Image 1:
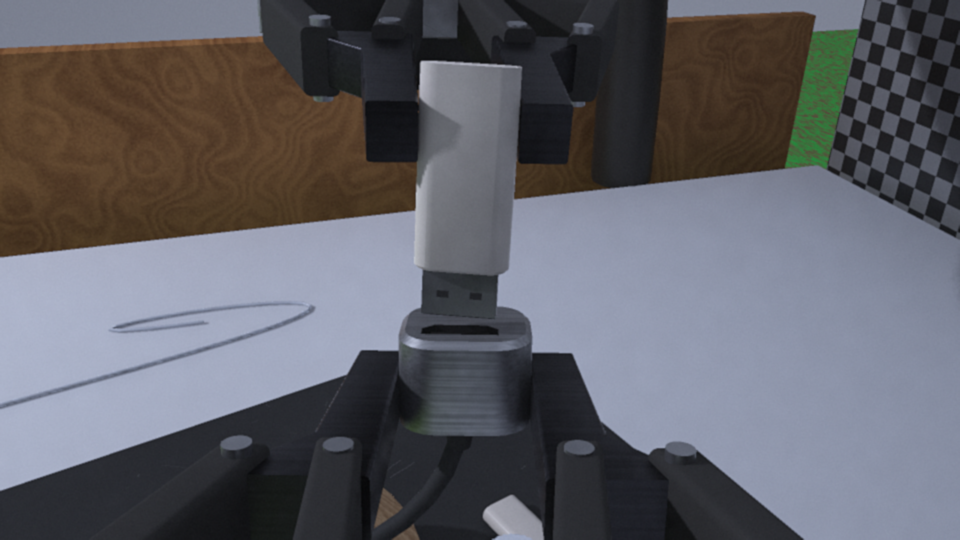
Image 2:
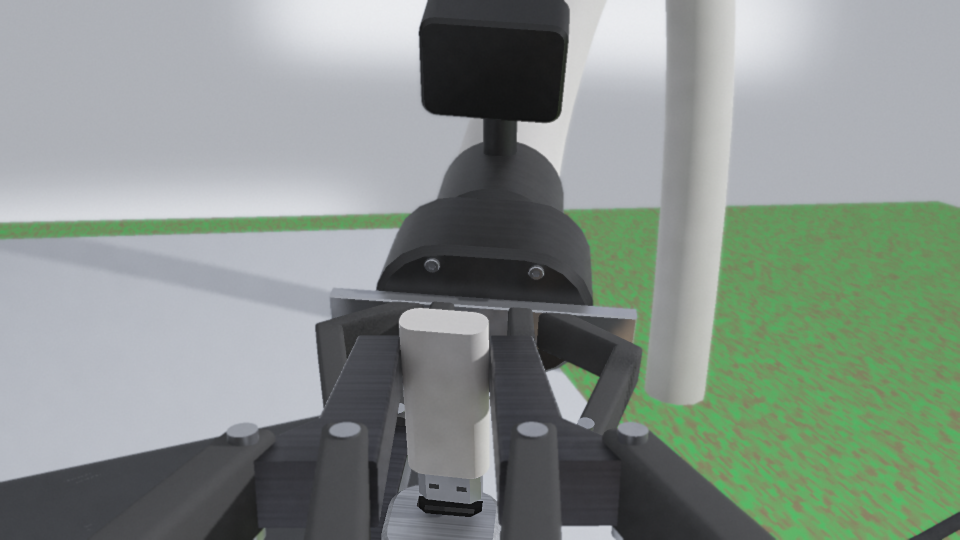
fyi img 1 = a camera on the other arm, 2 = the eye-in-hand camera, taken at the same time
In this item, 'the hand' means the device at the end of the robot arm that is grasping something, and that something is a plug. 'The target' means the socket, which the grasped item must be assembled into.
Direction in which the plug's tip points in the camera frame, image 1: [-0.05, 0.96, 0.28]
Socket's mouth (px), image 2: (449, 506)
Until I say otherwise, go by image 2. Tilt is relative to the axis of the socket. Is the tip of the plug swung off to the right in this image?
Yes.
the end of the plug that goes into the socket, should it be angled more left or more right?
left
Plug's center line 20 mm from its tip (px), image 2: (447, 424)
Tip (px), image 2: (450, 495)
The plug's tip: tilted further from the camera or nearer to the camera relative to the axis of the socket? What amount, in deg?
0 degrees
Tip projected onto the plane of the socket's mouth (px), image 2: (450, 506)
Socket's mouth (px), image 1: (460, 329)
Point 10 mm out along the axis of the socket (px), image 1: (460, 279)
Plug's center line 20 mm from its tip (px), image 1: (464, 209)
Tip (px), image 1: (459, 312)
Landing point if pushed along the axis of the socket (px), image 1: (459, 329)
